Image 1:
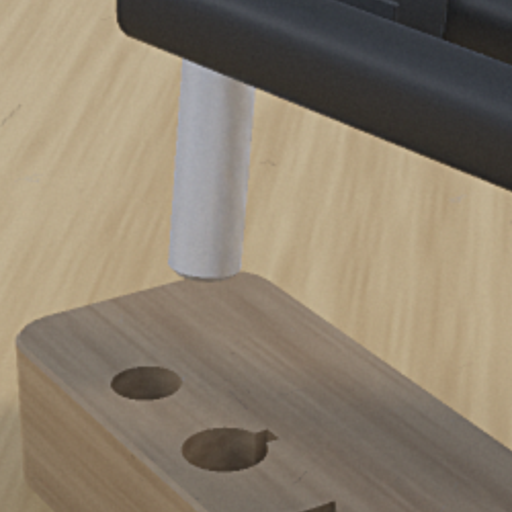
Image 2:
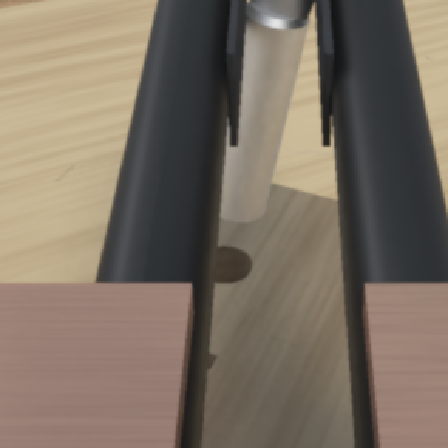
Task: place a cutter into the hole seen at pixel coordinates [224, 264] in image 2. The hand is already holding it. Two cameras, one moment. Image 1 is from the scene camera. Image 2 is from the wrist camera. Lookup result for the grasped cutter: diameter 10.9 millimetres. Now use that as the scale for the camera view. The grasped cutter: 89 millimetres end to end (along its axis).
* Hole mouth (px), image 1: (146, 383)
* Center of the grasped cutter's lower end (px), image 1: (204, 272)
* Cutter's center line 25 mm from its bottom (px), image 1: (216, 110)
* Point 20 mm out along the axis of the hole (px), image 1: (142, 267)
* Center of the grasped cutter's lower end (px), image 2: (234, 207)
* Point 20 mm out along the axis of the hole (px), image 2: (227, 180)
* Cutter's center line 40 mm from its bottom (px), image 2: (278, 7)
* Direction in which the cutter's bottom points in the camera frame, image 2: [-0.20, 0.90, 0.39]
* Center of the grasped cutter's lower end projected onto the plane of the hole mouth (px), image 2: (230, 302)
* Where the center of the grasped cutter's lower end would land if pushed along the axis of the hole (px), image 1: (206, 399)

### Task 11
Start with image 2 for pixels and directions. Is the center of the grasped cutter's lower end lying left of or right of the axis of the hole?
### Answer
Right

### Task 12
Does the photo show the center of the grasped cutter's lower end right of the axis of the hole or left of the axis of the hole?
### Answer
Right

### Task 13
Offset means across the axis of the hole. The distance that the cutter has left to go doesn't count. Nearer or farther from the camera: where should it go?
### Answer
farther

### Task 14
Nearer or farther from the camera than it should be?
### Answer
nearer

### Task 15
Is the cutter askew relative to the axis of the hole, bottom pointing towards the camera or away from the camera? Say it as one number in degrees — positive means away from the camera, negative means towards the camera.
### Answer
0

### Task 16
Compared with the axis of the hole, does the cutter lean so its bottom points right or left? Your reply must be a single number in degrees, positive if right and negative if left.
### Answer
-8

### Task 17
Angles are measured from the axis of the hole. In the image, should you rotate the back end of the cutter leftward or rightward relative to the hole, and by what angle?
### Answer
Leftward, 8°
